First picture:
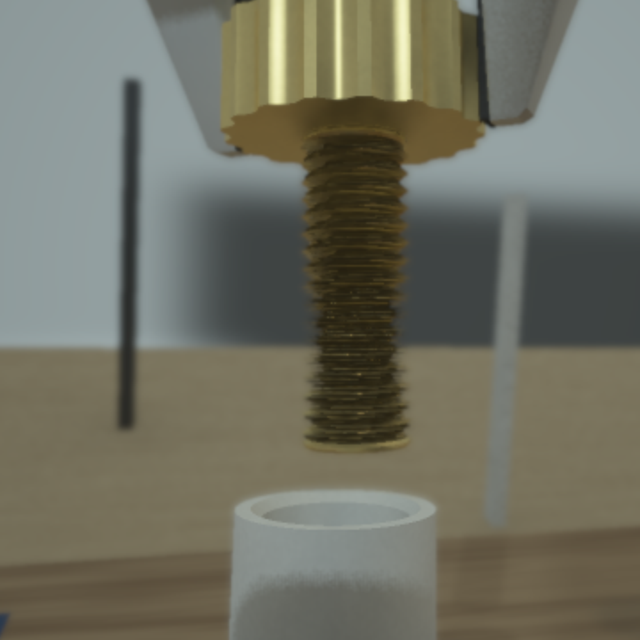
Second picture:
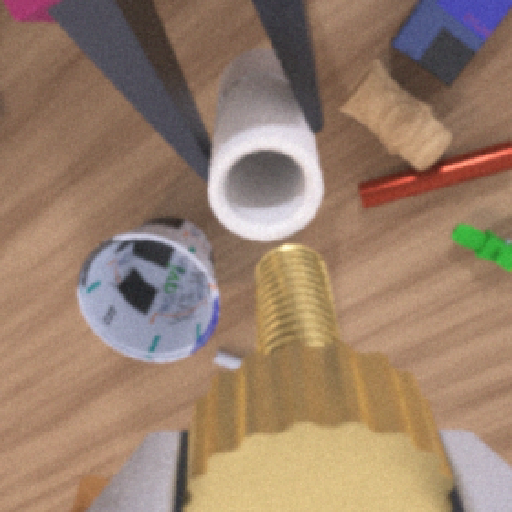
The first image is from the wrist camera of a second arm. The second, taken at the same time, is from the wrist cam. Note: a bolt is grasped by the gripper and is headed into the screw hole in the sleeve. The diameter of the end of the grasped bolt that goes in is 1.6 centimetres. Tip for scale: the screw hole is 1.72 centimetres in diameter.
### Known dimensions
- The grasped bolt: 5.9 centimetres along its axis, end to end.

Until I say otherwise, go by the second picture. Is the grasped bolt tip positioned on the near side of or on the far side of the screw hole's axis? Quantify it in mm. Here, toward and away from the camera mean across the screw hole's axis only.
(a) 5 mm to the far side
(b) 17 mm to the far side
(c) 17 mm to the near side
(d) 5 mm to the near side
b
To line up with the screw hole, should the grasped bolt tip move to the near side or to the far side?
near side
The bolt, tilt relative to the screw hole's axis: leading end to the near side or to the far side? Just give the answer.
far side
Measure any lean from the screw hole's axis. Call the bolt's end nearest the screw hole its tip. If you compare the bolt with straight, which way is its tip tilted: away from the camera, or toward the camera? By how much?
Away from the camera, 2 degrees
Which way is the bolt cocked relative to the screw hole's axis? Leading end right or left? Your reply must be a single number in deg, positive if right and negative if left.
-1
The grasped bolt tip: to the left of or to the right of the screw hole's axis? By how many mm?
right, 4 mm
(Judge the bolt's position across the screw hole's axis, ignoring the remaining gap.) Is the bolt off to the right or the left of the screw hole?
It's off to the right.
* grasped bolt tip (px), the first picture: (357, 445)
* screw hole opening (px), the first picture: (336, 506)
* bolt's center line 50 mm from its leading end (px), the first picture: (354, 101)
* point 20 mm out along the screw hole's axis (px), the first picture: (340, 332)
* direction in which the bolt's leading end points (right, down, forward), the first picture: [0.01, 1.00, -0.10]
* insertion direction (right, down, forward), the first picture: [-0.01, 0.99, -0.13]
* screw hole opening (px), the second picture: (265, 192)
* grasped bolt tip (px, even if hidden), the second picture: (290, 273)
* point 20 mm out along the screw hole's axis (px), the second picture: (268, 248)
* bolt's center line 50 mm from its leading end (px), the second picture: (311, 458)
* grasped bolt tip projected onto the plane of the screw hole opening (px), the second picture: (289, 260)
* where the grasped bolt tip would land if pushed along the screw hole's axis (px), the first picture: (356, 480)
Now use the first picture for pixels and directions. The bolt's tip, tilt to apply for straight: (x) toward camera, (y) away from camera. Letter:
x
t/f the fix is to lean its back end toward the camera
false
